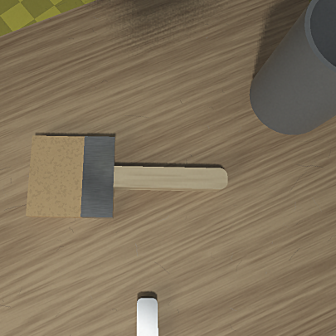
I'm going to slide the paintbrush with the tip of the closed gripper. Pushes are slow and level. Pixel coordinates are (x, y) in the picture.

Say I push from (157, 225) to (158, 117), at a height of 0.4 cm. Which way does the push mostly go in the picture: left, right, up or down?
up

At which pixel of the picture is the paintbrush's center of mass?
(103, 177)

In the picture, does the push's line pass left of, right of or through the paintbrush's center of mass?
Right of it

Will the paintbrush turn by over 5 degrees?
Yes.
